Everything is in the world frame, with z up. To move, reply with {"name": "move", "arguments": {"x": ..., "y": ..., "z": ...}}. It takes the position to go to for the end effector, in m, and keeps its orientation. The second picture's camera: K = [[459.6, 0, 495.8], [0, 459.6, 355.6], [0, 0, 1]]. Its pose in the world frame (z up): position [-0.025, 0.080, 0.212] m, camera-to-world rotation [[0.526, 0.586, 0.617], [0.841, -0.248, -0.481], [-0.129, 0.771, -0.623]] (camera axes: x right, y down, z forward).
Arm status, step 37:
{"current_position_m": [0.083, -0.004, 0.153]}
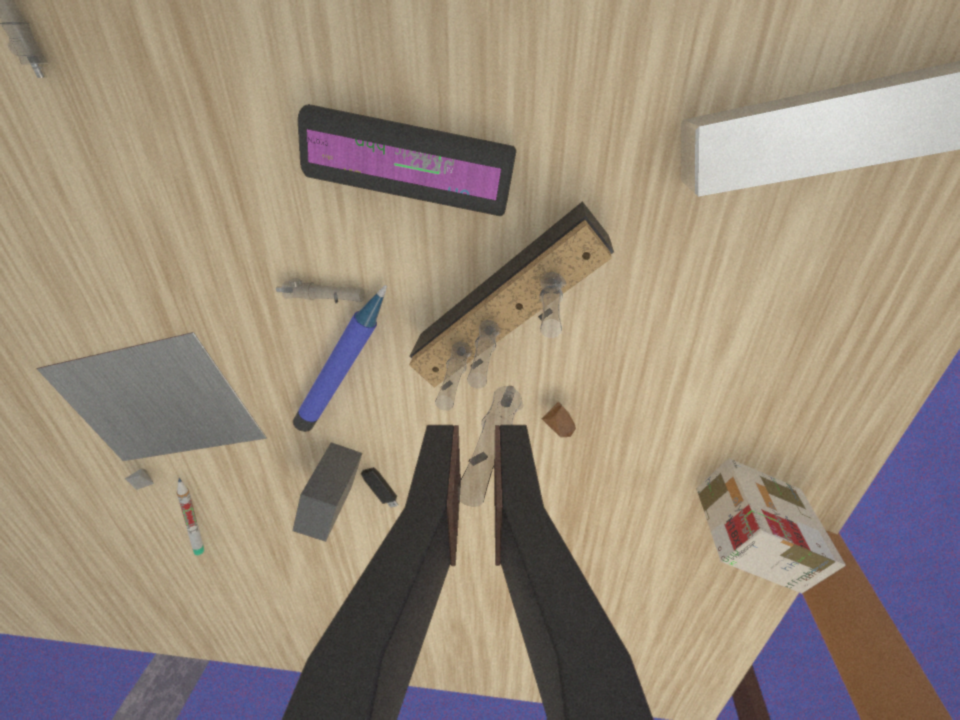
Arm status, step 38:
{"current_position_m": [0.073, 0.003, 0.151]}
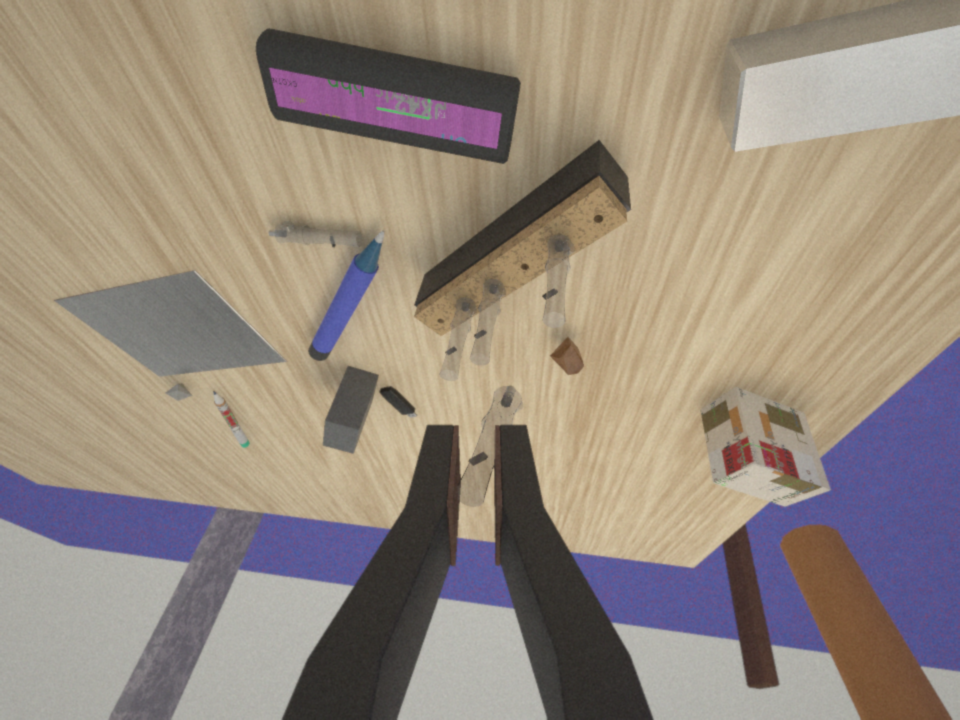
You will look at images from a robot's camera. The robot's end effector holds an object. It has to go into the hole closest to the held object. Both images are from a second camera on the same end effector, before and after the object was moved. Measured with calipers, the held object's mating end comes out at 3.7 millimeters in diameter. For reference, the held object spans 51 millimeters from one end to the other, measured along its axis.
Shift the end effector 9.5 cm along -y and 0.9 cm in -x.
{"name": "move", "arguments": {"x": 0.064, "y": -0.092, "z": 0.151}}
